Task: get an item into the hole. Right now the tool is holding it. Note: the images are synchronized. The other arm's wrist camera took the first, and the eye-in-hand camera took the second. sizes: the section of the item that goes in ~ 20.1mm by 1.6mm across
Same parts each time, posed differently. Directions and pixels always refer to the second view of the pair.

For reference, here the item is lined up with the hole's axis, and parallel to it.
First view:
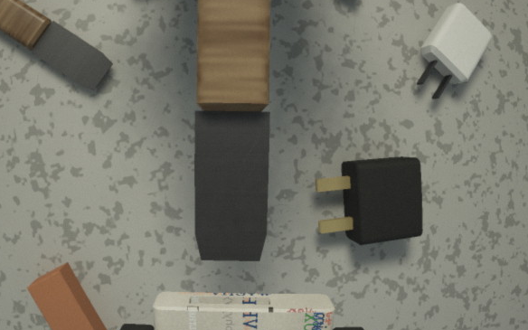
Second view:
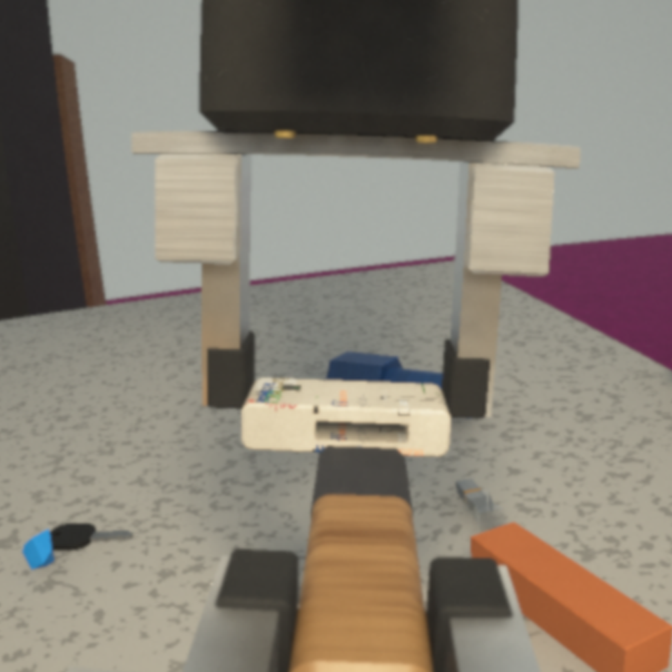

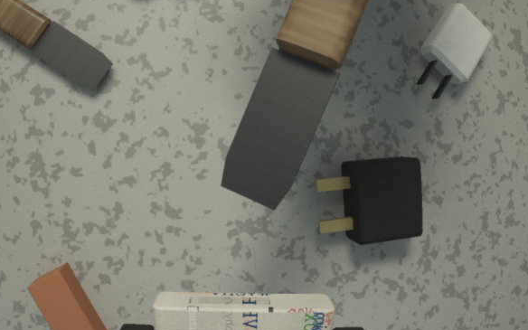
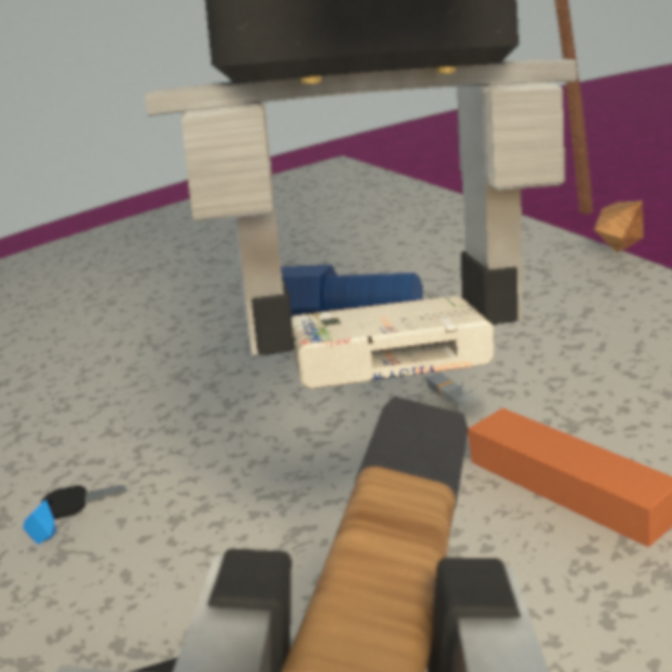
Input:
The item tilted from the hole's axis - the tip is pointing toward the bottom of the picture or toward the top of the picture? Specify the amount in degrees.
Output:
2 degrees up

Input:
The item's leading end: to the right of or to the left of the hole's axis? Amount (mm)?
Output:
4.3 mm left

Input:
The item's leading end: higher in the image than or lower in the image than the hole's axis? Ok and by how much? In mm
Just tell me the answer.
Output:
2.3 mm lower

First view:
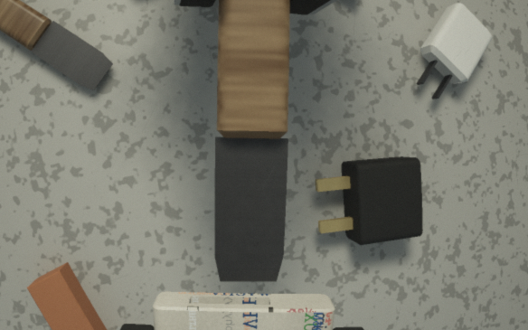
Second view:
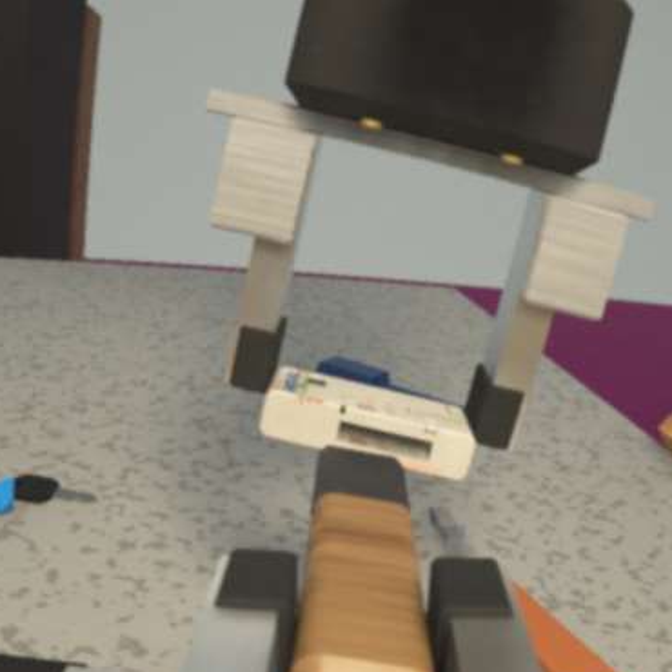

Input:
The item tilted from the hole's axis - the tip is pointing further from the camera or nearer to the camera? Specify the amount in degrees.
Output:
0 degrees

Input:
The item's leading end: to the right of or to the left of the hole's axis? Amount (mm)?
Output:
5.9 mm left

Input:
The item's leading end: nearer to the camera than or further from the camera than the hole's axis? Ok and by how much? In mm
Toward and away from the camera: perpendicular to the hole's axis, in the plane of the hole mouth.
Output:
0.8 mm further

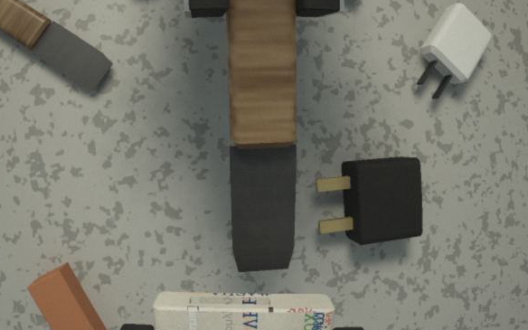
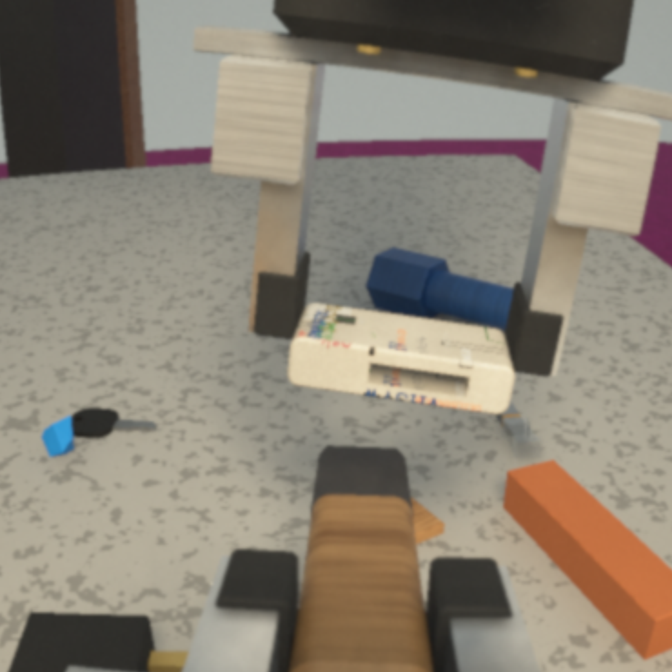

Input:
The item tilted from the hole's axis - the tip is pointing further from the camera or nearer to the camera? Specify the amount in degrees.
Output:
9 degrees further

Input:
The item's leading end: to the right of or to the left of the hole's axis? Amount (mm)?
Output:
12.2 mm left

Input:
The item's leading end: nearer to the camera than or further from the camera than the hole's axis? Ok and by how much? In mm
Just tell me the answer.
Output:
17.5 mm further

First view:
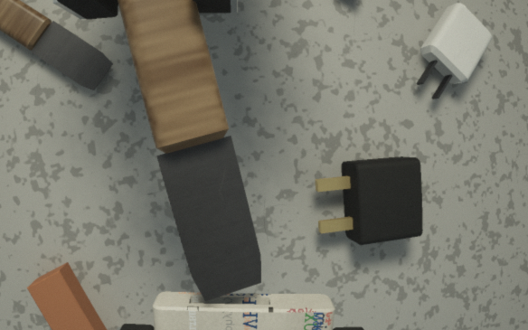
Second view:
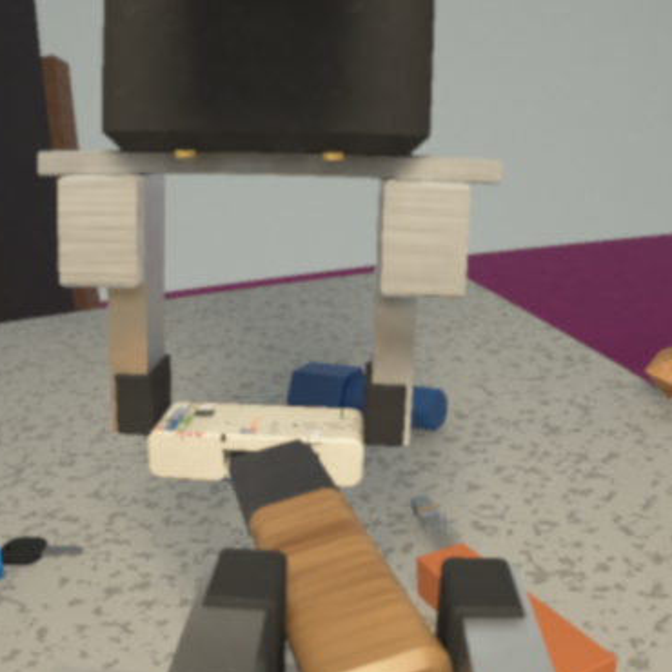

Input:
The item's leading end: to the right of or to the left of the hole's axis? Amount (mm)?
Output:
2.2 mm left

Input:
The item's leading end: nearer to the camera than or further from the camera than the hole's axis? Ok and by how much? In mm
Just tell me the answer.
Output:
4.2 mm nearer
